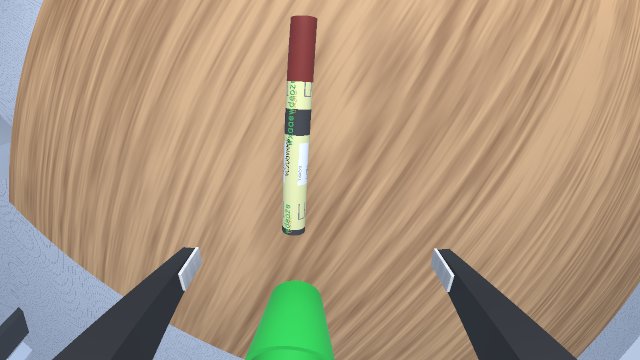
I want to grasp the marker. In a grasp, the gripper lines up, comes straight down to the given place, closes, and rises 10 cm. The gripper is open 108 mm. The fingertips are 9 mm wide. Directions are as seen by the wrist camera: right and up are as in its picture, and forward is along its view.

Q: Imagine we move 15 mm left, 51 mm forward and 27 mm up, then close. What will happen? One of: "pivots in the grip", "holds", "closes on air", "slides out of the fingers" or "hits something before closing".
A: closes on air
